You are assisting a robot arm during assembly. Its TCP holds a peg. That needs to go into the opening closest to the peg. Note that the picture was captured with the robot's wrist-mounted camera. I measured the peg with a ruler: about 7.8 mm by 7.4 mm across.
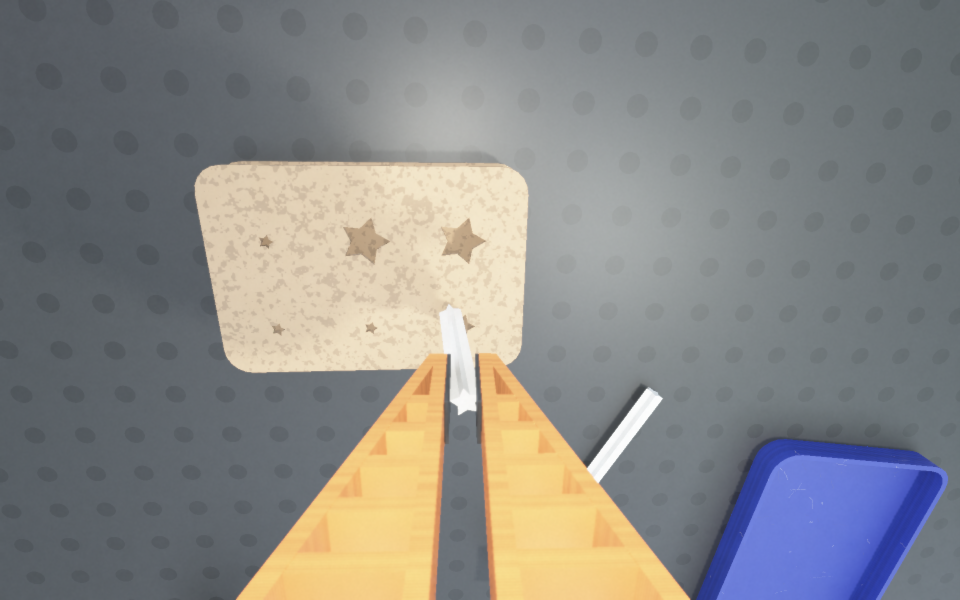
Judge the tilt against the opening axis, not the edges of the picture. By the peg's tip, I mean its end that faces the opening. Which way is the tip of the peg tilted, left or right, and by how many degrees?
Left, 3 degrees
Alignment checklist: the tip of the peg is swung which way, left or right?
left
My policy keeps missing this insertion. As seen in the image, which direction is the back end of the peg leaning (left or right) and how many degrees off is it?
Right, 3 degrees
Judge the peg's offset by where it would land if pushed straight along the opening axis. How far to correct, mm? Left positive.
-4 mm
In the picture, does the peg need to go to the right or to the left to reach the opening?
It needs to go to the right.
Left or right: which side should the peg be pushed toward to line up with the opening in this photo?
right
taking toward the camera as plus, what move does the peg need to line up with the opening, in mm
-5 mm
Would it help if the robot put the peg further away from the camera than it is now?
Yes
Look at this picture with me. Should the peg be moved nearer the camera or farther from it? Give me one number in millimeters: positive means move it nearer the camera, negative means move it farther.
-5 mm
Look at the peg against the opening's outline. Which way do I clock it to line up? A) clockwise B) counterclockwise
A
